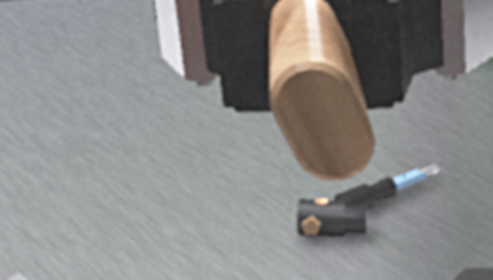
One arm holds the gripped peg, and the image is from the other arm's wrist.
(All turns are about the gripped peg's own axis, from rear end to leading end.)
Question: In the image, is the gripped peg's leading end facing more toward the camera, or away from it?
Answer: Toward
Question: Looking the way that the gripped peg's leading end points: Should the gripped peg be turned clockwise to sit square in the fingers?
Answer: No
